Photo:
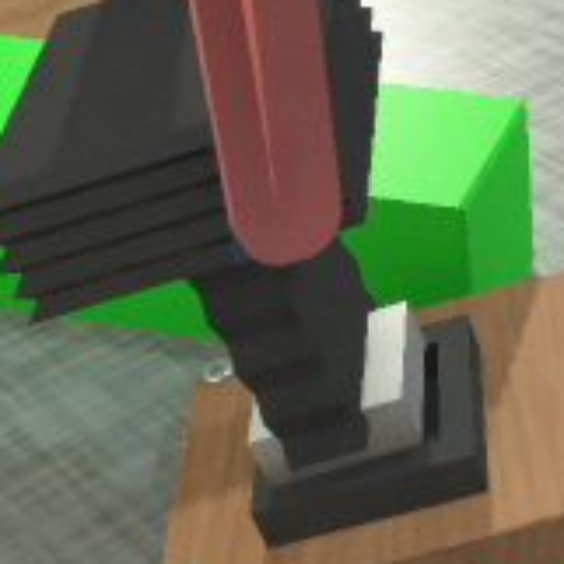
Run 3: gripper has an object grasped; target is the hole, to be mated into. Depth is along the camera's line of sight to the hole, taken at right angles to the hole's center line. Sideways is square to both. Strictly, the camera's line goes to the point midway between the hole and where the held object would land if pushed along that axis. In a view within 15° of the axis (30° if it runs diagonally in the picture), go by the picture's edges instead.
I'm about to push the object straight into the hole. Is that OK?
Not yet. Swing the object's rear end 3° to the right and 2° nearer to the camera, pivoting on its tip. Shift the object 2.2 mm to the right and 2.3 mm further from the camera. Then guide it straight in.
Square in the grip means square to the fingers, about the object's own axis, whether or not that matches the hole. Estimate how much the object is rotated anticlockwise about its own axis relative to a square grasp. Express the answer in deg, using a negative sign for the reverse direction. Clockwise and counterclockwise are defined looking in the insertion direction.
-22
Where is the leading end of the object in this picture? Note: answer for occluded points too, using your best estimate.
[353, 415]
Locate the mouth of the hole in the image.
[364, 407]
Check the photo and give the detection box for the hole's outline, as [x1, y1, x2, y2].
[285, 341, 440, 480]
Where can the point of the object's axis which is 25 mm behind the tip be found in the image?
[295, 303]
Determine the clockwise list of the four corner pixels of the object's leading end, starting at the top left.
[291, 389], [423, 350], [420, 443], [277, 486]
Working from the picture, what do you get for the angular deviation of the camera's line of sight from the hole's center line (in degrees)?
52
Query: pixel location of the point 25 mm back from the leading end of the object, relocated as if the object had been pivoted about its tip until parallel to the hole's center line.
[304, 302]
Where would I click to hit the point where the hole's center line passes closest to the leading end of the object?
[362, 402]
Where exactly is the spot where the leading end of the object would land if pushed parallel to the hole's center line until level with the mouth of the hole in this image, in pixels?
[355, 420]
